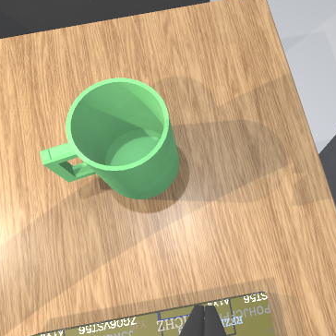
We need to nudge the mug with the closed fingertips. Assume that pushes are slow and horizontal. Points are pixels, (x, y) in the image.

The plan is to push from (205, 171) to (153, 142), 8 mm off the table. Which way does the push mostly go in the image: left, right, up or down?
left

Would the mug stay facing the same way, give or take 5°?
No
